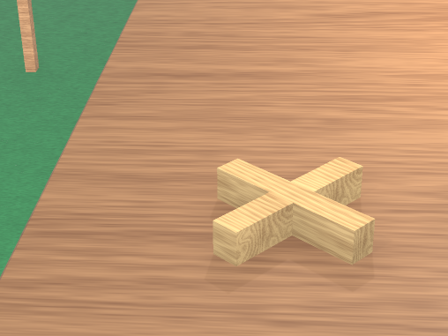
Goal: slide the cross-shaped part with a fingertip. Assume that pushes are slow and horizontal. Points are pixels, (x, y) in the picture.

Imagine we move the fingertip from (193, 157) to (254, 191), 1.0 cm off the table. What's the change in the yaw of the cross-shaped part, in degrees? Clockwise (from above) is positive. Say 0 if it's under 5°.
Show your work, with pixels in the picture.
In the picture, it goes mostly right.
The center of mass is at (291, 208).
The push's line passes through the center of mass.
Pushing right, through the center of mass, slides it with almost no turn.
Answer: 0
